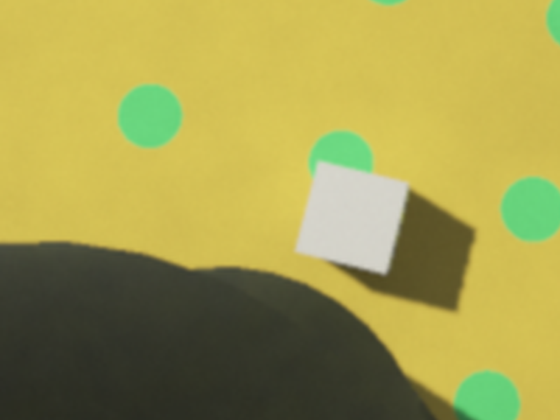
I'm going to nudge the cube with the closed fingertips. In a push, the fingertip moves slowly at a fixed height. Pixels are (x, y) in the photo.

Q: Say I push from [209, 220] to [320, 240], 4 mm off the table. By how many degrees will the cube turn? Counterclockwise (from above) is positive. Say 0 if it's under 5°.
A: 12
